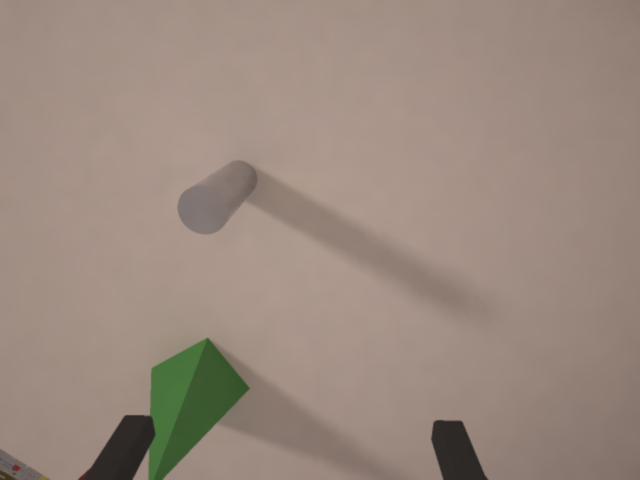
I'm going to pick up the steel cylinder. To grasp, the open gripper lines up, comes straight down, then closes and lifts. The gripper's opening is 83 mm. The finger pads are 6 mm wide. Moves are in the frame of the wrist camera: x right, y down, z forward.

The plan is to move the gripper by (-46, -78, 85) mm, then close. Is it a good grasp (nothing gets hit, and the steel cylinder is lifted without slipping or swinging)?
Yes

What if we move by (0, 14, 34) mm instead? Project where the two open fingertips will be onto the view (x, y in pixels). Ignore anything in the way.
(192, 419) and (405, 422)

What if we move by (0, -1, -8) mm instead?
(141, 437) and (440, 443)
